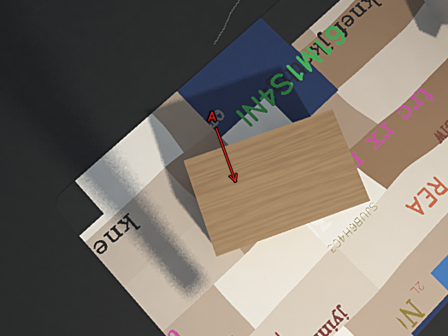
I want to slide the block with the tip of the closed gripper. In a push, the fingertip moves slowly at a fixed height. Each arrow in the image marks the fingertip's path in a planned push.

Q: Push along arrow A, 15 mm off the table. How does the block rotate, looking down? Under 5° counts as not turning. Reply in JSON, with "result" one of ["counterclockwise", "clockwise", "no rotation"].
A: {"result": "counterclockwise"}
